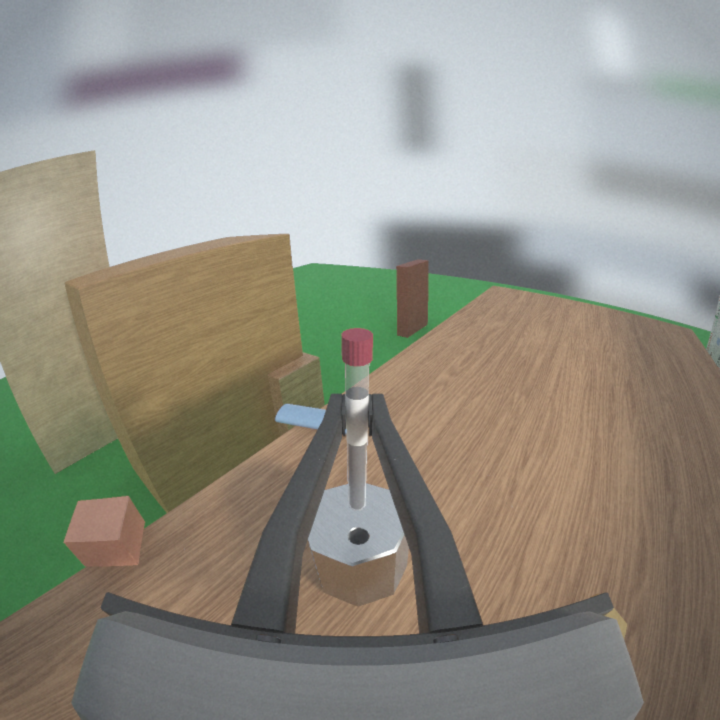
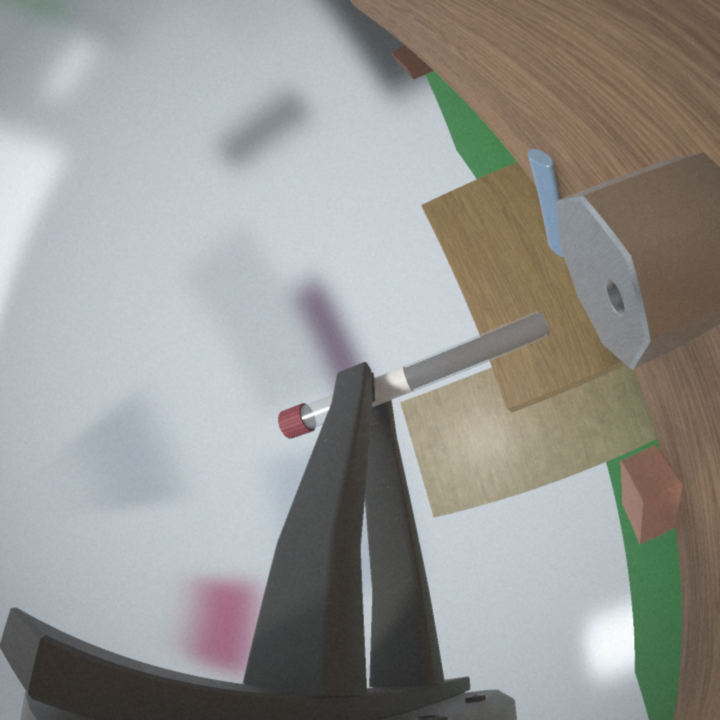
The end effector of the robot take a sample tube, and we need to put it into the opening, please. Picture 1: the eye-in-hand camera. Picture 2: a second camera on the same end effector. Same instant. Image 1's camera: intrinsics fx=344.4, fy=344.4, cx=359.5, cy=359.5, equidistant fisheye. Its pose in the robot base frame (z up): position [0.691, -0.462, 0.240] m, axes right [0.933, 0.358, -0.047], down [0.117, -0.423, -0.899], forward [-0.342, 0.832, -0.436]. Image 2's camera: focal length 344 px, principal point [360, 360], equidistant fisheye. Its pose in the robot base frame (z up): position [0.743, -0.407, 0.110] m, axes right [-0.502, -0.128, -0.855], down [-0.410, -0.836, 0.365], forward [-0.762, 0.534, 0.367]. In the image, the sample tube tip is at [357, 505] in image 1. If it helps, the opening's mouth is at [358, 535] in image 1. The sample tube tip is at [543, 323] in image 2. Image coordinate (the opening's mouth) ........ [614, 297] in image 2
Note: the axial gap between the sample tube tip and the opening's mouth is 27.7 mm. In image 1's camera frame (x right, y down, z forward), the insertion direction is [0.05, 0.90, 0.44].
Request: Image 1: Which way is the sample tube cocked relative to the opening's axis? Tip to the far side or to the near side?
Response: Far side

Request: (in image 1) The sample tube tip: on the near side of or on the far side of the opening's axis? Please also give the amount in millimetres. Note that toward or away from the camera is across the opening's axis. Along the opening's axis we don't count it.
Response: 2 mm to the far side

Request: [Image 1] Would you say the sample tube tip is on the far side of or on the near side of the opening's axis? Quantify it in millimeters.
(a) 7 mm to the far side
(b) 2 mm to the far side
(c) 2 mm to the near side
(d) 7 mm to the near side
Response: b

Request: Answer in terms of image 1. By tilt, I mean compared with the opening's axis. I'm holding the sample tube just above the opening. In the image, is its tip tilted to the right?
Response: No

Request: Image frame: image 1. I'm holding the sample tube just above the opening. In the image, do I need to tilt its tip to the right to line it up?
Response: Yes

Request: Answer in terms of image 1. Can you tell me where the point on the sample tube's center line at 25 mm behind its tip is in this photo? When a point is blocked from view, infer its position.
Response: [357, 476]

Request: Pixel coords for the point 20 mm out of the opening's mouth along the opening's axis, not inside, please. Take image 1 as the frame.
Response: [356, 516]

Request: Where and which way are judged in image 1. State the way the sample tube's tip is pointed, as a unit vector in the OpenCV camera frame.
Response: [-0.01, 0.87, 0.50]

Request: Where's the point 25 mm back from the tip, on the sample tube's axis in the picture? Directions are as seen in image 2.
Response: [477, 350]

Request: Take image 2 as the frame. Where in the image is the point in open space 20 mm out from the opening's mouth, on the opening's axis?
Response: [565, 318]

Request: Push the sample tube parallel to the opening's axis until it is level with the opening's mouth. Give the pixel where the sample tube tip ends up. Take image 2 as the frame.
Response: [611, 293]

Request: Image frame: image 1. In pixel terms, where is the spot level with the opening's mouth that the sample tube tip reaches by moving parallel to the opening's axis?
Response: [359, 533]
